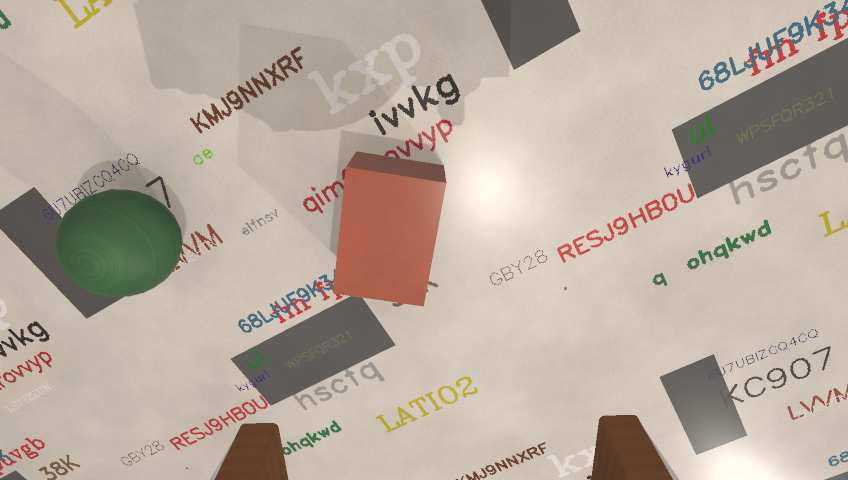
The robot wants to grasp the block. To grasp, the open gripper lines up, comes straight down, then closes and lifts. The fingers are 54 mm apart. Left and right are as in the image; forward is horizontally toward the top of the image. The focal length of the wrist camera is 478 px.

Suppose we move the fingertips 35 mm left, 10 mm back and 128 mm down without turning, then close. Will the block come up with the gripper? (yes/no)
no

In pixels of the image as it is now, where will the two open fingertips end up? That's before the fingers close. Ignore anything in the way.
(288, 241) and (412, 237)

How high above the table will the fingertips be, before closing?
12 mm

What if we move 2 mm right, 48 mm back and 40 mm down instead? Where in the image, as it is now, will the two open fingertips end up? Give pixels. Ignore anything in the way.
(348, 474) and (534, 470)

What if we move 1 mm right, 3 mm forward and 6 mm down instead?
(295, 426) and (588, 419)
